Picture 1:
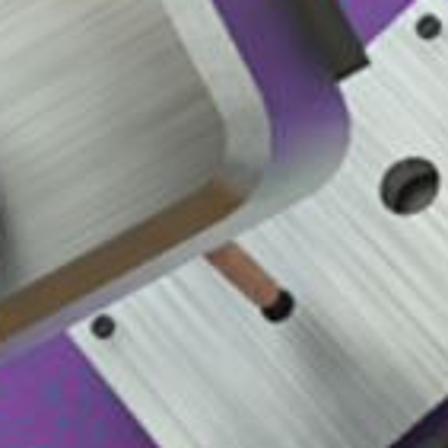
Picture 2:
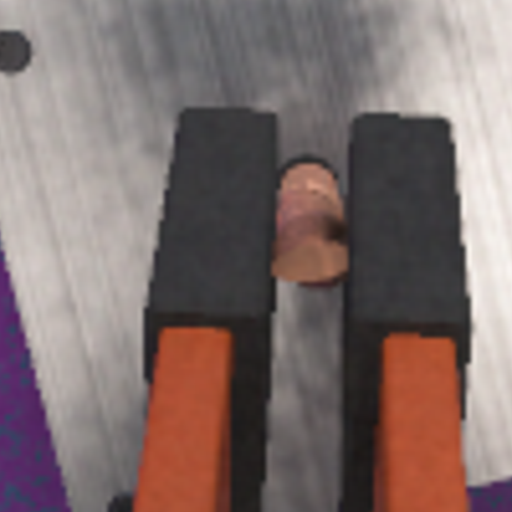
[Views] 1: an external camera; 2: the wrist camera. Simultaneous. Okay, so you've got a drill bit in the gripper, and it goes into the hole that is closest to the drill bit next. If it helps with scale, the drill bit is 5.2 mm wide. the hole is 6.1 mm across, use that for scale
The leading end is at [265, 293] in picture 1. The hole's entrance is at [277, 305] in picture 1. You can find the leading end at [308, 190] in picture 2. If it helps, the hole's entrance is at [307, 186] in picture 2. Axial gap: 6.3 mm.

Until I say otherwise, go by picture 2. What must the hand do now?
It's lined up and straight, so guide it straight in.
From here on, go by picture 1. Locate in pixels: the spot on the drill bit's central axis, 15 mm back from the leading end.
[233, 263]
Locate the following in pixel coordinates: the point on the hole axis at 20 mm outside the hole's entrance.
[234, 266]
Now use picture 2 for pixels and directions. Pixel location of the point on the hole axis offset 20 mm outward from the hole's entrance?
[305, 202]
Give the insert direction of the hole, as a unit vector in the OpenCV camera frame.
[0.02, -0.06, 1.00]
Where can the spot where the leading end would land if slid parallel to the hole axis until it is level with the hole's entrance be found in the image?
[308, 186]
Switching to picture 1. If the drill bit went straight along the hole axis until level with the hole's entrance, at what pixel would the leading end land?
[278, 305]
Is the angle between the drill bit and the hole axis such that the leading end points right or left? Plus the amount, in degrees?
left, 1°
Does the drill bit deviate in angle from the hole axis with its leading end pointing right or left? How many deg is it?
left, 1°
